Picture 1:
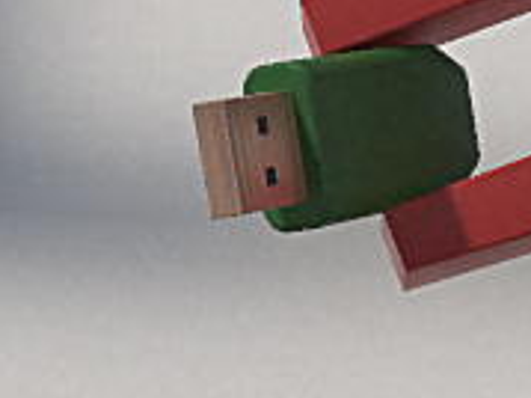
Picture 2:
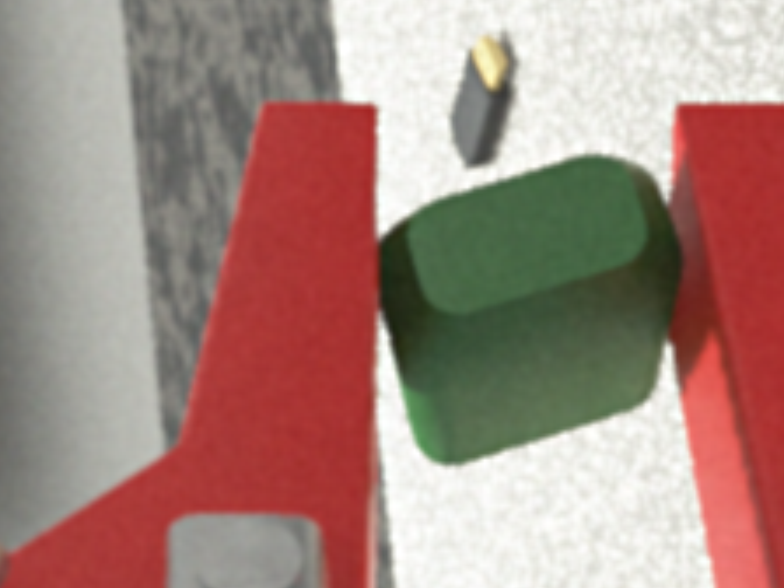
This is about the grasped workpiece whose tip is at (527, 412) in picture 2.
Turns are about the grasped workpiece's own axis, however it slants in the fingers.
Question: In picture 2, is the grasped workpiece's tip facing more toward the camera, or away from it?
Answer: Away
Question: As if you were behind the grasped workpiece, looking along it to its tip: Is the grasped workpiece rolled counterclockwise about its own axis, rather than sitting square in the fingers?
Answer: Yes
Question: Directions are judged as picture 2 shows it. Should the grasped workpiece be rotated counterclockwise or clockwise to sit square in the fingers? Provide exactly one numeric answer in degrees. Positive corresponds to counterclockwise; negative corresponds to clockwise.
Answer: -16.0
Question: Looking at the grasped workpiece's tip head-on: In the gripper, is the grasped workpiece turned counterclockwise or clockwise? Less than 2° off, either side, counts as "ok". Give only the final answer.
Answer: Clockwise
